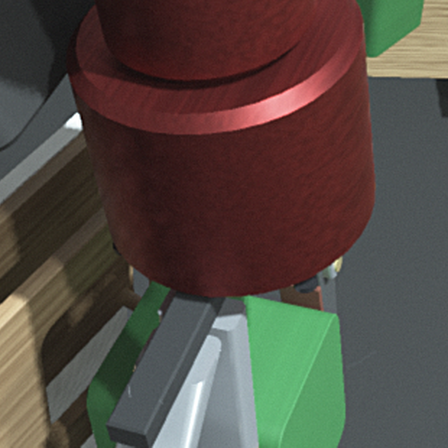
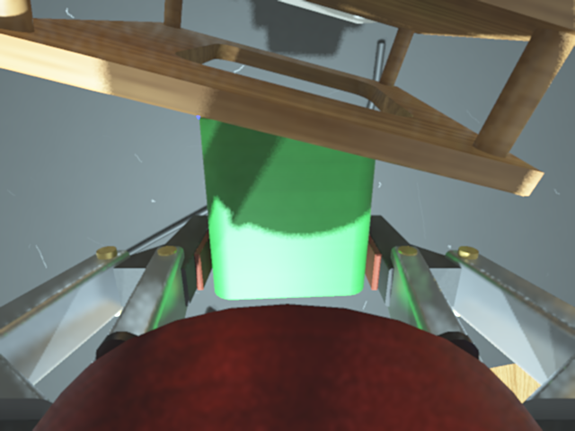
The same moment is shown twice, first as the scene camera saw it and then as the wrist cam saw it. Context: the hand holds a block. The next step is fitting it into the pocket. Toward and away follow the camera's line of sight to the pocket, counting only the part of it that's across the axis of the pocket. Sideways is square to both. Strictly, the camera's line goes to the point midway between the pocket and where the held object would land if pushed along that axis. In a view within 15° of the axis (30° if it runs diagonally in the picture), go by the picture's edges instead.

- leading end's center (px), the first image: (136, 387)
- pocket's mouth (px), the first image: (105, 331)
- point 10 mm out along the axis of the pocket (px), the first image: (136, 350)
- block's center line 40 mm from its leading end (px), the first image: (278, 423)
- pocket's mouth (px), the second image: (293, 91)
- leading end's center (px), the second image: (286, 112)
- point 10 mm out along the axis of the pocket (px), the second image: (283, 131)
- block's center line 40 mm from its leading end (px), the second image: (286, 235)
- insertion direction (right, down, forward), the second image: [0.24, -0.84, -0.49]
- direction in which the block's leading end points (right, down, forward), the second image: [0.00, -0.94, -0.35]
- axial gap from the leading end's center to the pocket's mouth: 9 mm
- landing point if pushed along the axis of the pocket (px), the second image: (293, 80)
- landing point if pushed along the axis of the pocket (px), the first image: (109, 370)
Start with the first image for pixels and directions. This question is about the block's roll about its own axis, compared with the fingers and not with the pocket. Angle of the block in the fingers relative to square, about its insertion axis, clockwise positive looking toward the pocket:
+4°
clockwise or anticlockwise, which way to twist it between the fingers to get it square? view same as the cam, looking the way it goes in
anticlockwise
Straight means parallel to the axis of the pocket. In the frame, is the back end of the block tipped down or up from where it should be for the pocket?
up
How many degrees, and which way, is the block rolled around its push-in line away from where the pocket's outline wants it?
4° clockwise.
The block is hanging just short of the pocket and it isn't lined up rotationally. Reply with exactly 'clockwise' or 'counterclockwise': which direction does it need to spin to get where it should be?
counterclockwise
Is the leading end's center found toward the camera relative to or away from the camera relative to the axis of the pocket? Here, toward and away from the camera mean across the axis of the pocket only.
away
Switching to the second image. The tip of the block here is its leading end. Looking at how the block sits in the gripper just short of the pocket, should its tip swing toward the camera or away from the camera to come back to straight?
Its tip should swing 9° toward the camera.
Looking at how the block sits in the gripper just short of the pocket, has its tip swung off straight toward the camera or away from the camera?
Its tip has swung 9° away from the camera.
